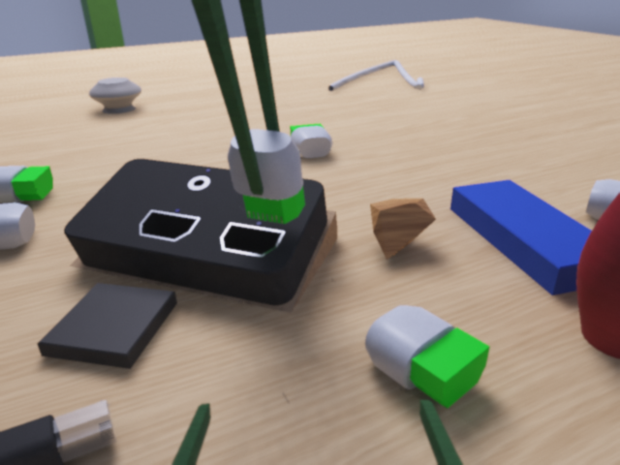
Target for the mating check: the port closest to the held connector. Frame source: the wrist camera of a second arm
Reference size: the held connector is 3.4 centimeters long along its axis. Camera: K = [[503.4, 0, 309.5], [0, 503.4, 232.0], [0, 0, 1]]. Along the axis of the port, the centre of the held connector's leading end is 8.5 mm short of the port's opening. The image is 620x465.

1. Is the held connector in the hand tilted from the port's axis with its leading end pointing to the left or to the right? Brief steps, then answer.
Leading end at (272, 210)
30 mm back along its center line: (262, 148)
If it were straight, that would be at (260, 151)
The difference has a component of 2.5 px to the right
At about 2.65 px/mm, that's 2.5 / 2.65 = 0.9 mm
Its tail end leans asin(0.9 / 30) = 2° that way, so its leading end points to the left
Answer: left
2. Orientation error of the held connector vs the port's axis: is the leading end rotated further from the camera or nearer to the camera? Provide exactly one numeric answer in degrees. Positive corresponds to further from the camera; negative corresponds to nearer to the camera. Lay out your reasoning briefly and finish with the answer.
Leading end at (272, 210)
30 mm back along its center line: (262, 148)
If it were straight, that would be at (260, 151)
The difference has a component of 2.0 px further from the camera
At about 1.47 px/mm, that's 2.0 / 1.47 = 1.4 mm
Its tail end leans asin(1.4 / 30) = 3° that way, so its leading end points nearer to the camera
Answer: -3
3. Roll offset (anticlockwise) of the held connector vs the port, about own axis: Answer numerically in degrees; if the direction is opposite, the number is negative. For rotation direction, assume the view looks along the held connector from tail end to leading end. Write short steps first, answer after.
Across its leading end, its midline runs from (247, 206) to (299, 215)
Matched to the port, that would run from (246, 206) to (299, 214)
So it's rolled about 1° clockwise
Answer: -1
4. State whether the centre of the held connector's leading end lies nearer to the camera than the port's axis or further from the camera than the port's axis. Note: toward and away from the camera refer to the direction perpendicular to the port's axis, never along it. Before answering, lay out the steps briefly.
Leading end at (272, 210), port at (249, 239)
Gap along the axis ≈ 8.5 mm
Pushed straight in, it lands at (275, 225)
Its miss has a component of 7.9 px further from the camera
Scale that way ≈ 1.59 px/mm
Offset = 7.9 / 1.59 = 5.0 mm
Answer: further
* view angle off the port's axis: 47°
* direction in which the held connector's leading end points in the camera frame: [0.08, 0.76, 0.65]
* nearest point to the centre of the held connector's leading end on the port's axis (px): (245, 225)
